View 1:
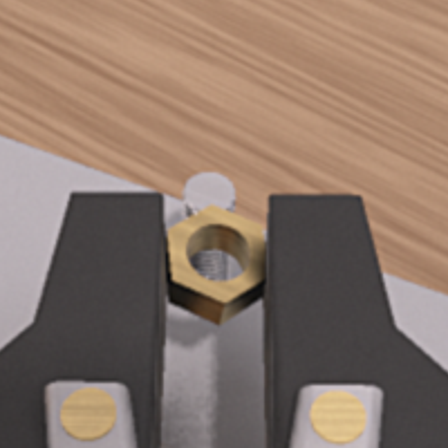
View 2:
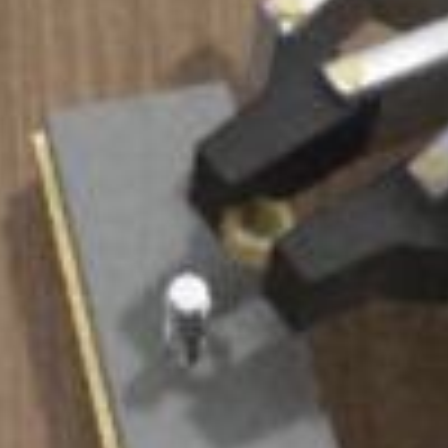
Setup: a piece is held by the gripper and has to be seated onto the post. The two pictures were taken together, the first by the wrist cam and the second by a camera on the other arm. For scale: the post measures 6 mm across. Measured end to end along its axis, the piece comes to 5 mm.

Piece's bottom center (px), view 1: [212, 277]
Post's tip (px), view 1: [209, 191]
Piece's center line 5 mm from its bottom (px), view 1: [218, 252]
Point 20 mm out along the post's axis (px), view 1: [217, 63]
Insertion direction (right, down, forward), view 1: [-0.04, 0.71, 0.70]
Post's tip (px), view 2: [188, 292]
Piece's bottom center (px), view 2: [256, 242]
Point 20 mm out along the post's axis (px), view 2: [195, 224]
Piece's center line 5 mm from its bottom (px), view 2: [260, 222]
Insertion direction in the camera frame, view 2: [-0.01, 0.50, 0.86]
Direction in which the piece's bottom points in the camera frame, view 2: [-0.05, 0.60, 0.79]
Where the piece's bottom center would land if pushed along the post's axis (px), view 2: [255, 249]
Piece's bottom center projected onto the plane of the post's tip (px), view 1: [211, 289]

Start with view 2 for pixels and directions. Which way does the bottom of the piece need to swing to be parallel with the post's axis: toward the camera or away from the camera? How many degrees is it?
Away, 7°

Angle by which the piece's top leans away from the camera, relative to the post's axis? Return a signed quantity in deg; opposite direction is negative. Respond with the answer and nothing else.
7

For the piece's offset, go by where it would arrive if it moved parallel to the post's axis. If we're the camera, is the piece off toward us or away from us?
away from us

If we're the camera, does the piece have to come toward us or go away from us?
toward us

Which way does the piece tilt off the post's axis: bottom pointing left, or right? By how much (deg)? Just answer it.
Left, 1°

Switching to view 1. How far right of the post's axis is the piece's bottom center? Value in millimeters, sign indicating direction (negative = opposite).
0.9

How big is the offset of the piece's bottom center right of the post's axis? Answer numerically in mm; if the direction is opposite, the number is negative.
0.9
